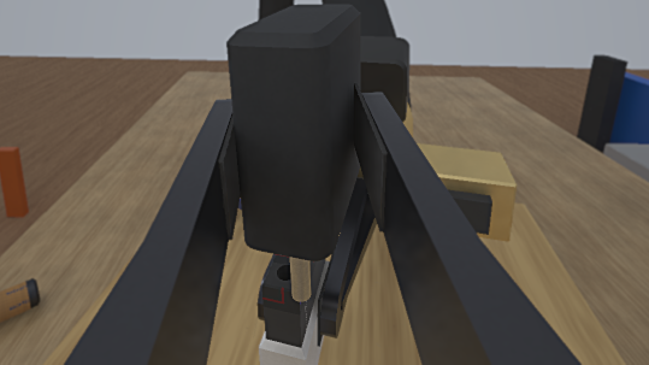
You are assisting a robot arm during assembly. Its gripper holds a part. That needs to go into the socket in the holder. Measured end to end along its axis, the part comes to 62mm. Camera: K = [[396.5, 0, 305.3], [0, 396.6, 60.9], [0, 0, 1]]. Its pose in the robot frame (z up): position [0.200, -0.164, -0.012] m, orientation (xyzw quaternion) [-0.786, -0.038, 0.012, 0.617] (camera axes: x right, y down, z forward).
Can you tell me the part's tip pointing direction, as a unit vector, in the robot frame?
[0.06, 0.04, -1.00]
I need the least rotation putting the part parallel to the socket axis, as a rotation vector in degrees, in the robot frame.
[3, 1, 0]
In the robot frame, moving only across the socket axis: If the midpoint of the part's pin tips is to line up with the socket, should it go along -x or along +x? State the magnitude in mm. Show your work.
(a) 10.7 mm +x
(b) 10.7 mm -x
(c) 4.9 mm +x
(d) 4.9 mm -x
Move right ≈ -4.0 mm, along [0.99, 0.10, 0.05]
Move farther from the camera ≈ 9.8 mm, along [-0.10, 0.99, 0.09]
x: -4.0 × 0.99 + 9.8 × -0.1 = -4.9 mm
Final answer: d
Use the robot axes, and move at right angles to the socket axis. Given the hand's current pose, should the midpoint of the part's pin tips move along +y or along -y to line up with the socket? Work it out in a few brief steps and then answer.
Move right ≈ -4.0 mm, along [0.99, 0.10, 0.05]
Move farther from the camera ≈ 9.8 mm, along [-0.10, 0.99, 0.09]
y: -4.0 × 0.1 + 9.8 × 0.99 = 9.3 mm
Final answer: +y
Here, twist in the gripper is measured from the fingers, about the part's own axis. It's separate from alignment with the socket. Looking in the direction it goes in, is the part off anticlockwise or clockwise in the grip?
clockwise
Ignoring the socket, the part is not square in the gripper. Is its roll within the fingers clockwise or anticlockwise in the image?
Clockwise
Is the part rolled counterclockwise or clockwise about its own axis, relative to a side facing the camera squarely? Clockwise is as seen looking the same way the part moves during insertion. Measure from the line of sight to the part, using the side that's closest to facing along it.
Clockwise
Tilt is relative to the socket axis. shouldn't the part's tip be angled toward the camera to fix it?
no
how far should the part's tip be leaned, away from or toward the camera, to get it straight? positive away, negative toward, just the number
+3°
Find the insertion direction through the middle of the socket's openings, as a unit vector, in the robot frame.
[0.04, 0.09, -0.99]
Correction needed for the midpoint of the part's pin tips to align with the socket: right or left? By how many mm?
4.0 mm left
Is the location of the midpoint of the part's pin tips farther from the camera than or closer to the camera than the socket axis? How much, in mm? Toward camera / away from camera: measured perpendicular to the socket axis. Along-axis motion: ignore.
9.8 mm closer
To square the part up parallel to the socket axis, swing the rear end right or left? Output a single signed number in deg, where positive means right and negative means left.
1
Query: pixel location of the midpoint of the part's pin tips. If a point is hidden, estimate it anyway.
[312, 264]
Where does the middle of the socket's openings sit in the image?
[296, 244]
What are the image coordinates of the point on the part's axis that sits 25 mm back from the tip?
[309, 174]
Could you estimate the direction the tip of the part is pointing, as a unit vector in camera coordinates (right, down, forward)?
[0.04, 0.96, 0.27]
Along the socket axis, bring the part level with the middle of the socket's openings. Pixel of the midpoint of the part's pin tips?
[313, 273]
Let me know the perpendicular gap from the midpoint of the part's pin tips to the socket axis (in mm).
10.6
